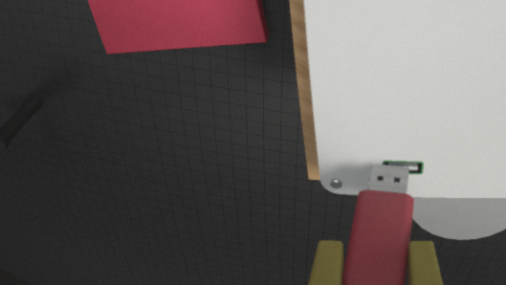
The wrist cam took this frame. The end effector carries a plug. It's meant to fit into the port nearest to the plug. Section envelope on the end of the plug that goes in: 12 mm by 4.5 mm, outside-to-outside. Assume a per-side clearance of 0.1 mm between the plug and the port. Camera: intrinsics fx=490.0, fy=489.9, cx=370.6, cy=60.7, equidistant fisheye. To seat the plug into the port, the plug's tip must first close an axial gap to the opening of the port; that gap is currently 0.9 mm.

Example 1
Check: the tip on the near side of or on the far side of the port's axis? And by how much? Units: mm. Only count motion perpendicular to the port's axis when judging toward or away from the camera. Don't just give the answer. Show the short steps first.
Tip at [390, 169], port at [402, 167]
Gap along the axis ≈ 0.9 mm
Pushed straight in, it lands at [390, 167]
Its miss has a component of 0.2 px to the far side
Scale that way ≈ 2.2 px/mm
Offset = 0.2 / 2.2 = 0.1 mm
So: Far side, 0.1 mm
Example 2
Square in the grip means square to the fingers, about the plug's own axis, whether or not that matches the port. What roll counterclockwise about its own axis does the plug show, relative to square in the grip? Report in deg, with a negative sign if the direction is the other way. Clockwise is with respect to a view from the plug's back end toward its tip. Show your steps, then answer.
Across its tip, its midline runs from [372, 167] to [409, 170]
Square in the fingers, that would run from [372, 167] to [409, 171]
So it's rolled about 1° counterclockwise
So: 1
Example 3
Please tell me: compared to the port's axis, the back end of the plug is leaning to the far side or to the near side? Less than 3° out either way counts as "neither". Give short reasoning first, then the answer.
If it were straight, the plug would be seen about 44° from end-on
It's seen about 54° from end-on
Its back end leans 54 - 44 = 10° to the far side, so its tip points to the near side
So: Far side
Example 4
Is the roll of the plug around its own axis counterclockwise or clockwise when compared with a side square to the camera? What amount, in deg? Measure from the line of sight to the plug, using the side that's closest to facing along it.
Counterclockwise, 5°
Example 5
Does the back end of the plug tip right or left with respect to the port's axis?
Left
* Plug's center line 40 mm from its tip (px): [373, 280]
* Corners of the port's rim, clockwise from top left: [384, 161], [421, 162], [421, 173], [384, 172]
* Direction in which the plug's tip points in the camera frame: [0.14, -0.65, 0.75]
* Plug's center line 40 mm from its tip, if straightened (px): [385, 270]
